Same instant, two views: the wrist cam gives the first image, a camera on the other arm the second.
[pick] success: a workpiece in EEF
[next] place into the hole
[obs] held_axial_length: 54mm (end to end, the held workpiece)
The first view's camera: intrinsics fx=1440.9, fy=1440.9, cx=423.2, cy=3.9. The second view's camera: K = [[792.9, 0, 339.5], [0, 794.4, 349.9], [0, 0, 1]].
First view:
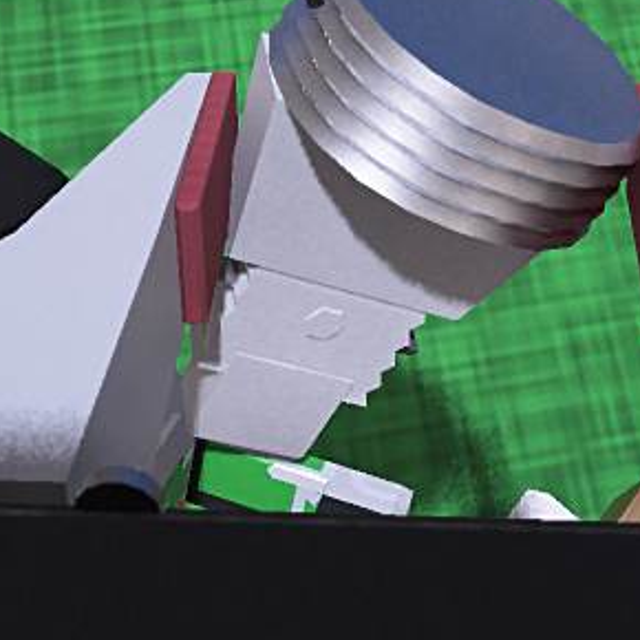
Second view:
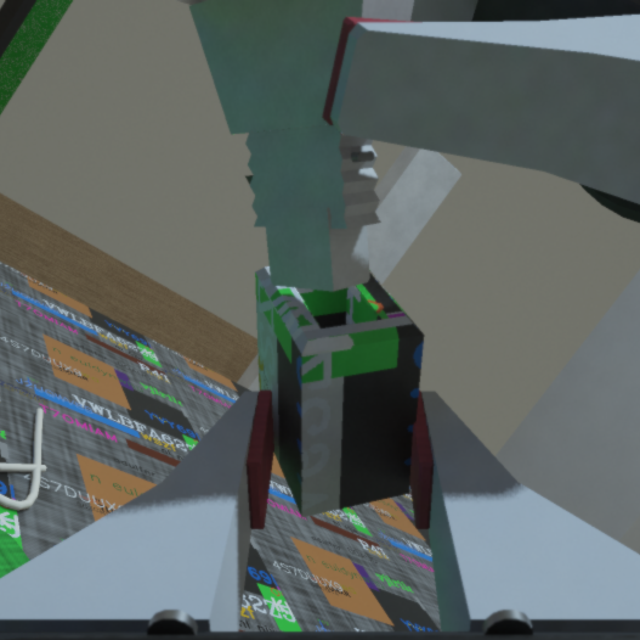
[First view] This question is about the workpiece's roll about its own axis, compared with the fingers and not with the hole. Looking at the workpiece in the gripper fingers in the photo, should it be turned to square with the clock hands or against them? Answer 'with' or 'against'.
with
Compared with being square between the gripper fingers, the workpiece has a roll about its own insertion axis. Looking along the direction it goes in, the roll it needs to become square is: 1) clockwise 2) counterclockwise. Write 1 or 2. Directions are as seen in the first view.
1
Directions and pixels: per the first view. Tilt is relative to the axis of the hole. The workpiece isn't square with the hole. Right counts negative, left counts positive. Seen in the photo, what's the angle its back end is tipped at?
-18°
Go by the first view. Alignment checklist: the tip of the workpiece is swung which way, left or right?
left
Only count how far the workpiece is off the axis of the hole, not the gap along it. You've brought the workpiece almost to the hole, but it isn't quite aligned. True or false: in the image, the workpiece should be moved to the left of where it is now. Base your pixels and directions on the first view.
False
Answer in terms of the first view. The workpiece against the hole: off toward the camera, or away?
away
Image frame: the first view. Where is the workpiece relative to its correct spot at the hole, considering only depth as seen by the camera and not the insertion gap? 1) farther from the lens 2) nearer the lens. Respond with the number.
1
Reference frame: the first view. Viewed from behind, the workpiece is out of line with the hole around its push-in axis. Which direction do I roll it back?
Clockwise
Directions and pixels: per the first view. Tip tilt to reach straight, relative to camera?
4° toward the camera.
